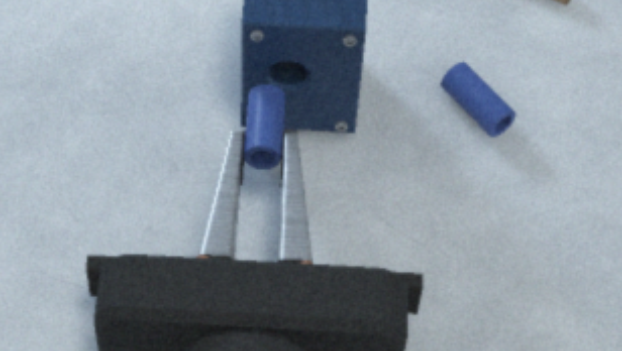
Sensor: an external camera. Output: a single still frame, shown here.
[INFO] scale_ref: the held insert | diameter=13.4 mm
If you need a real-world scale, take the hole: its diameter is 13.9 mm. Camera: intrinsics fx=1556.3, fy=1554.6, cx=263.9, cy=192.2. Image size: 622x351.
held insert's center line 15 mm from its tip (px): x=264, y=127
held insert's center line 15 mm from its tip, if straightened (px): x=264, y=129
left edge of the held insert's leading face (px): x=248, y=95
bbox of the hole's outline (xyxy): [269, 63, 307, 88]
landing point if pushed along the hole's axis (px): x=267, y=84
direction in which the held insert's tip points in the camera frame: [0.06, -0.78, 0.62]
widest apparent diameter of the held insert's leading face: 37 px
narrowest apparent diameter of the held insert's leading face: 24 px
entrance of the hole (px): x=288, y=76
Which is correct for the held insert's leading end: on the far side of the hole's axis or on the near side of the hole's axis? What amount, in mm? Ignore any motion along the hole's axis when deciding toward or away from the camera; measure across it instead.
5.3 mm to the far side
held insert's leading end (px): x=267, y=96
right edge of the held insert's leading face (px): x=285, y=98
